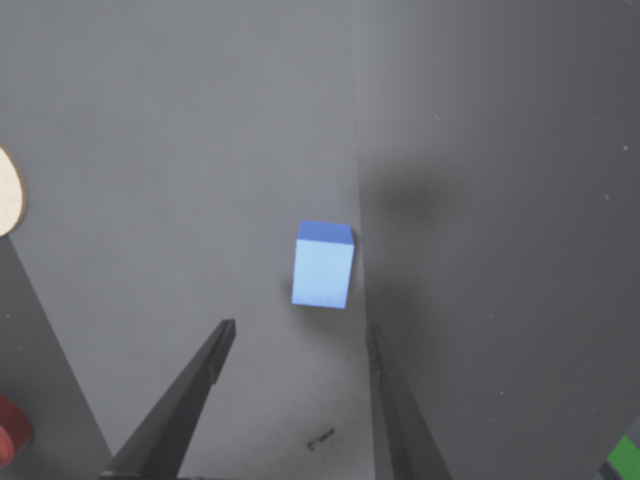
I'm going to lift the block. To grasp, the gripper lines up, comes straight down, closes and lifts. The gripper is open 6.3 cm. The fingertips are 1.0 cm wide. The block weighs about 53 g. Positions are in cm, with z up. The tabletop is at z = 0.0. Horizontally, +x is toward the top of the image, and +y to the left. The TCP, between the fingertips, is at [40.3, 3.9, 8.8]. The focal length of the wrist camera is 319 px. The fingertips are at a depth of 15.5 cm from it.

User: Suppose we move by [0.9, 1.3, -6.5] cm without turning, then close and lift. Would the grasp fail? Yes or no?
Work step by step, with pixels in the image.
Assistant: Open fingertips: [240, 255] and [334, 257]
Their height above the table: 2.3 cm
Way in: a finger hits the block at [338, 273].
Answer: Yes

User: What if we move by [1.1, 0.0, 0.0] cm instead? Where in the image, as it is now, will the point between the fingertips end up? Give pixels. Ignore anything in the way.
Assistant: [300, 308]

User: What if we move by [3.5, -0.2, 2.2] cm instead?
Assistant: [298, 287]

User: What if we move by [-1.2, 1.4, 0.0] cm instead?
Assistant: [273, 348]

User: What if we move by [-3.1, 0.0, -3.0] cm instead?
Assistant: [305, 340]

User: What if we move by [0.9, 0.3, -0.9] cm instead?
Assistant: [295, 302]

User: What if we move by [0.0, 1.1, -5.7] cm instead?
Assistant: [290, 274]

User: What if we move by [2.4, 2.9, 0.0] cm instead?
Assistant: [237, 283]

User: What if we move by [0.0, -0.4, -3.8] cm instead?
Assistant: [311, 289]
